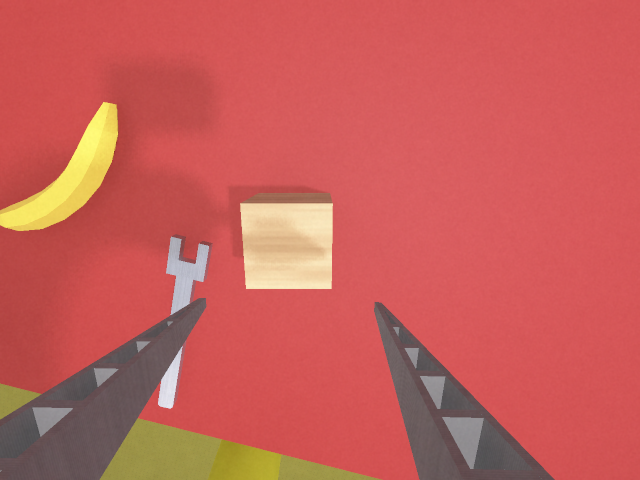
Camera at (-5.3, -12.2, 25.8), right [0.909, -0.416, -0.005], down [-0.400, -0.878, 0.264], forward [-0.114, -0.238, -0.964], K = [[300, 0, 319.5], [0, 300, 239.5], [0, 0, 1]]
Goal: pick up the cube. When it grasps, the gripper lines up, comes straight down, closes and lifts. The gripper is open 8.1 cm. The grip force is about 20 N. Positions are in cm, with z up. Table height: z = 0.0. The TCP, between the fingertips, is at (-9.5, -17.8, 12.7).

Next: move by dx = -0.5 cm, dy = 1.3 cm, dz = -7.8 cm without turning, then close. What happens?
It's held firmly, and lifts cleanly.

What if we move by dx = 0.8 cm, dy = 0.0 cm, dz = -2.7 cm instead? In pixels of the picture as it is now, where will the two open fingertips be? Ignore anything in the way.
(235, 274) and (378, 278)
